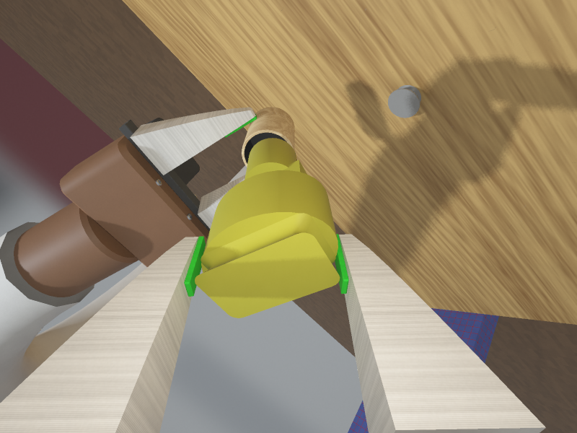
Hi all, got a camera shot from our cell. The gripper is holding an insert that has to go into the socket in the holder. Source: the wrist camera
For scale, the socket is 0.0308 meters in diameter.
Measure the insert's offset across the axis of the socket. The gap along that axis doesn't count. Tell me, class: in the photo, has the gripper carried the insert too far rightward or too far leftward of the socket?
It has carried it too far rightward.

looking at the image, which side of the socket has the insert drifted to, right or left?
right

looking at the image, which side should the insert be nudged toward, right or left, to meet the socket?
left

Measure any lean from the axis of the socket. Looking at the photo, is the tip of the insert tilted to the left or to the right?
To the left.

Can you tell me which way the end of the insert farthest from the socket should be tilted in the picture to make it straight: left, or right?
Left

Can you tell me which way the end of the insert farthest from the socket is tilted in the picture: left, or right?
Right
